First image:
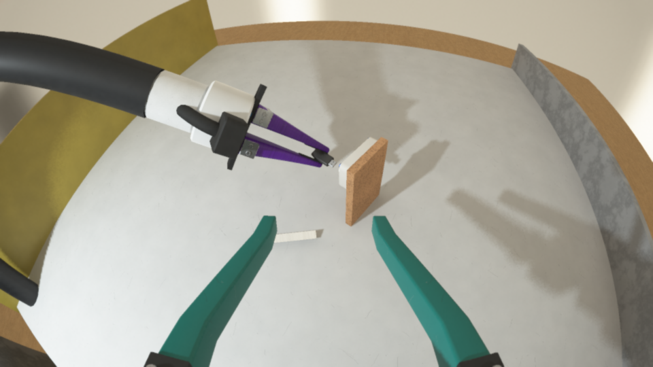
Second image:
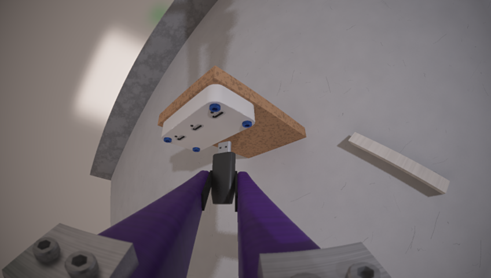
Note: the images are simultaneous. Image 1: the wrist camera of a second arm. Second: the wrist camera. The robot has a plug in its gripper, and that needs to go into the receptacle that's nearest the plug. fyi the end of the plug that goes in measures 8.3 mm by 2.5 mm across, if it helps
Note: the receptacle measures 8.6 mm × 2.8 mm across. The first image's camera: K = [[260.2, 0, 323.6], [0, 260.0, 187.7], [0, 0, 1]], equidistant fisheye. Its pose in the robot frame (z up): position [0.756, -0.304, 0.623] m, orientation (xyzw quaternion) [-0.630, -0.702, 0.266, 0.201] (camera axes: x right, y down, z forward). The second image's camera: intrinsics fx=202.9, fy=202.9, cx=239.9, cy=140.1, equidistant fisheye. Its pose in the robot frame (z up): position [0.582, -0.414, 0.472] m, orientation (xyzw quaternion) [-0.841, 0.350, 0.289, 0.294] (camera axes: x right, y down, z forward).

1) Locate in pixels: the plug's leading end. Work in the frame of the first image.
(334, 164)
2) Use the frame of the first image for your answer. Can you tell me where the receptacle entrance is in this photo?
(344, 167)
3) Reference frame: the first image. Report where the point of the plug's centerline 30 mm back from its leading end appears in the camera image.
(316, 153)
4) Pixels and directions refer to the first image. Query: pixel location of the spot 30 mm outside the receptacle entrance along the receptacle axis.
(324, 156)
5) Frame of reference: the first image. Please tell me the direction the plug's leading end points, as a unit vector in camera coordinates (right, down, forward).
[0.72, 0.51, -0.46]
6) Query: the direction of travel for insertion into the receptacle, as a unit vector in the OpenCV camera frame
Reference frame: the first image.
[0.76, 0.48, -0.44]
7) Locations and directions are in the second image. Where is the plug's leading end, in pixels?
(224, 142)
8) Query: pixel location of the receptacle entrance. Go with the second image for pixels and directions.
(217, 114)
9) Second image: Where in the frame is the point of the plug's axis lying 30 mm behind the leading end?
(222, 195)
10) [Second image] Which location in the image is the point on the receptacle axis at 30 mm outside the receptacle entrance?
(216, 163)
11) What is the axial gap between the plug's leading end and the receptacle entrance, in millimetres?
15.4 mm
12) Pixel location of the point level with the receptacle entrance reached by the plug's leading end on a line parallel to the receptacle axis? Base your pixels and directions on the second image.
(224, 119)
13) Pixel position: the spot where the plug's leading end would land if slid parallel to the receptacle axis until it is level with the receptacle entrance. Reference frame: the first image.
(345, 170)
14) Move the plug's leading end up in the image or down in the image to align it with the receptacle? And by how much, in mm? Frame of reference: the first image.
Up, 3.0 mm
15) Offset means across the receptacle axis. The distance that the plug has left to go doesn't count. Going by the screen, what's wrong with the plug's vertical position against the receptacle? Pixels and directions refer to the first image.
It's low
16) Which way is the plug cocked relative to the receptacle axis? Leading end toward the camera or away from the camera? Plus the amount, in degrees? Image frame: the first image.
Toward, 2.0 degrees
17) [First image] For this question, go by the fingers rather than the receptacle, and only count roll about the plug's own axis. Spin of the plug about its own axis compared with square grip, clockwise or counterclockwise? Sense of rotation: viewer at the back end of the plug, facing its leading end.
Counterclockwise
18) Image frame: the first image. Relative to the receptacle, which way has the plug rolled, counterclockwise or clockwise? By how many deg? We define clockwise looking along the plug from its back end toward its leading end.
Hard to tell from this view: somewhere between 38.0 degrees clockwise and 9.0 degrees clockwise. A closer look or another angle would help.
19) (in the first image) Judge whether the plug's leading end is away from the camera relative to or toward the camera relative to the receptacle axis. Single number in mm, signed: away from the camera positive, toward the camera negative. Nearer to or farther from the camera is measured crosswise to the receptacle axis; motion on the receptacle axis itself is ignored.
6.0
